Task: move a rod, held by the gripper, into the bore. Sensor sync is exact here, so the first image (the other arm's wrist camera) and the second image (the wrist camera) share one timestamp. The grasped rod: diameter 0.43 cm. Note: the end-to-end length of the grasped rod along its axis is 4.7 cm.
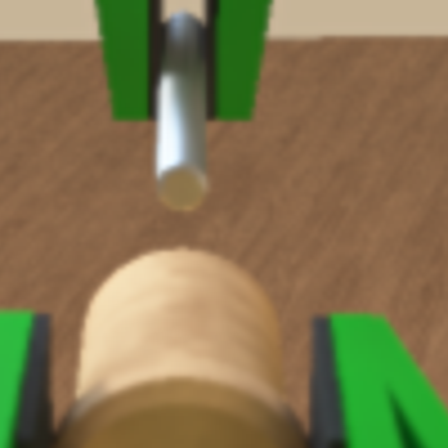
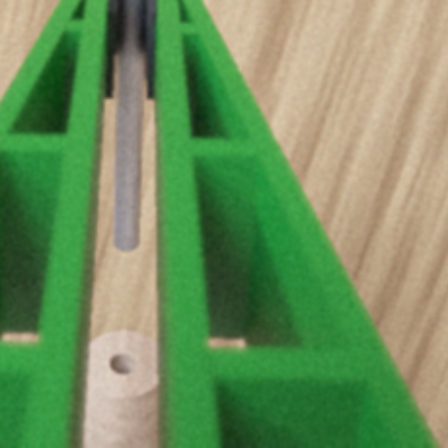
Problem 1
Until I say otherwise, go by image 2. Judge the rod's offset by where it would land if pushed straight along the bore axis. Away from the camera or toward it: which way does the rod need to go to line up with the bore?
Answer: away

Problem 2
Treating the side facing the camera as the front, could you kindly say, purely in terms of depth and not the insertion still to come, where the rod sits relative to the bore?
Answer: In front of it
